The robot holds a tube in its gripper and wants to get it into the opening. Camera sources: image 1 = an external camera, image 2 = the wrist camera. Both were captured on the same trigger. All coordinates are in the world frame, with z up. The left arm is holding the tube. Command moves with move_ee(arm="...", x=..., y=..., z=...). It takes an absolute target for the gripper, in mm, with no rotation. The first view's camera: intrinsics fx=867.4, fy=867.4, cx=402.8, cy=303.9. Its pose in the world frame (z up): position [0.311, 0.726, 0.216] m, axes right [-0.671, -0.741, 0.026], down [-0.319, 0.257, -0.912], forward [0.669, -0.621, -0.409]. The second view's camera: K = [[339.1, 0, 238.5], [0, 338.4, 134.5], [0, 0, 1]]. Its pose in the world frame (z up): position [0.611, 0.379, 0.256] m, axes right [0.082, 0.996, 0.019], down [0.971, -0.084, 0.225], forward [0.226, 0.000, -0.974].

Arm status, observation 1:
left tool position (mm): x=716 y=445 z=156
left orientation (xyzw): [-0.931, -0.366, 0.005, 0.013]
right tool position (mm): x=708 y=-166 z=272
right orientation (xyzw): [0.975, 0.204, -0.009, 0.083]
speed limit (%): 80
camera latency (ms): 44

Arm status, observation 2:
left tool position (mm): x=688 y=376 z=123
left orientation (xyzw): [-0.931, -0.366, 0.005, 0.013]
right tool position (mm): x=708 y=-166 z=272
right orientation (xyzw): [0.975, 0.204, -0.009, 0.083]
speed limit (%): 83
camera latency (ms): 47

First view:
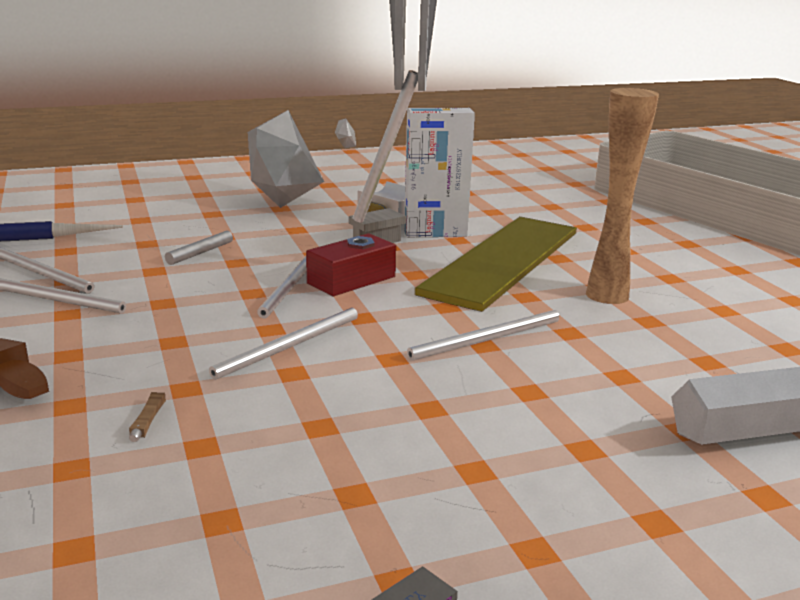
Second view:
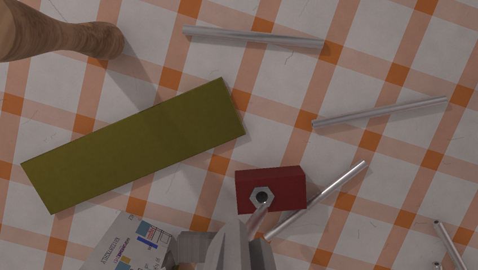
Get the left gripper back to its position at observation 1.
move_ee(arm="left", x=716, y=445, z=156)
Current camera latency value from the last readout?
47 ms
